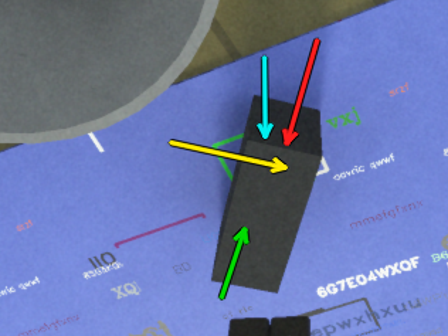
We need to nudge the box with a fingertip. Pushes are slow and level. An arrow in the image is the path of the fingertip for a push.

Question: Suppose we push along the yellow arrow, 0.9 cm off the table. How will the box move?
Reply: It slides, and turns clockwise by about 35° (seen from above).
